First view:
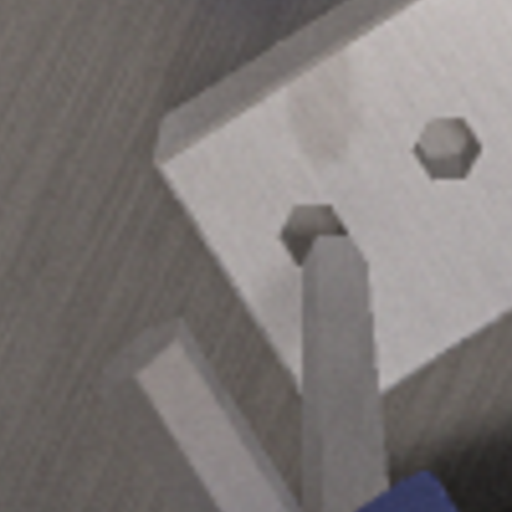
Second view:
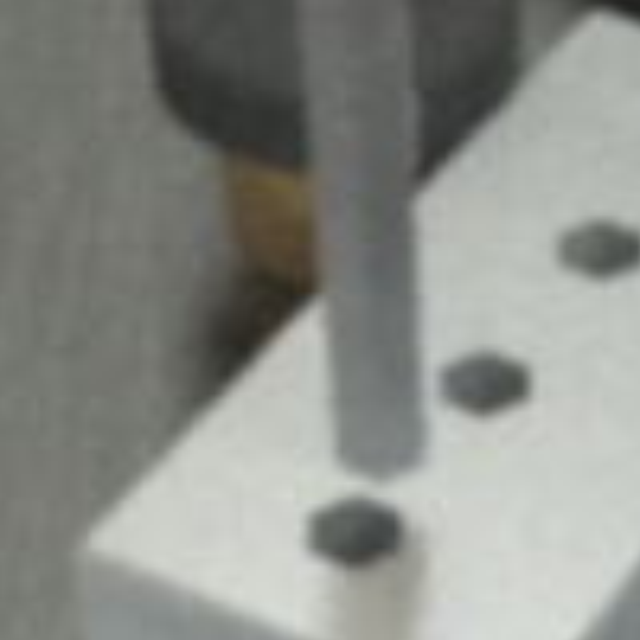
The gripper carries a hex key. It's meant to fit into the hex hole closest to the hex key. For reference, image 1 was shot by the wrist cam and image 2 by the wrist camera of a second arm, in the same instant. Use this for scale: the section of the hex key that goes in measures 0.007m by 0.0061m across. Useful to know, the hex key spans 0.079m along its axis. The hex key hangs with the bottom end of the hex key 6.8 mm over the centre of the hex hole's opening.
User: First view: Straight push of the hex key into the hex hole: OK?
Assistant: No. Shift the hex key 2 mm left and 1 mm towards the camera. Then guide it straight in.
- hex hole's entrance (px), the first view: x=313, y=235
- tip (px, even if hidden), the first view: x=334, y=263
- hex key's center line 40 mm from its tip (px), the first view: x=342, y=440
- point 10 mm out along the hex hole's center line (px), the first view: x=314, y=269
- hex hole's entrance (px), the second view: x=354, y=531
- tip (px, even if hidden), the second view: x=382, y=453
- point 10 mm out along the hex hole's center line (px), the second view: x=346, y=424
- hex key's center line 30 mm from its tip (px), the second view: x=359, y=93
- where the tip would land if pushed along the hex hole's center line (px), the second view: x=386, y=525
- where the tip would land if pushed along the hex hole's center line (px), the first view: x=333, y=239
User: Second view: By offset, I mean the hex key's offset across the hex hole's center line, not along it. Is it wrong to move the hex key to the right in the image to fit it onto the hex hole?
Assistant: Yes
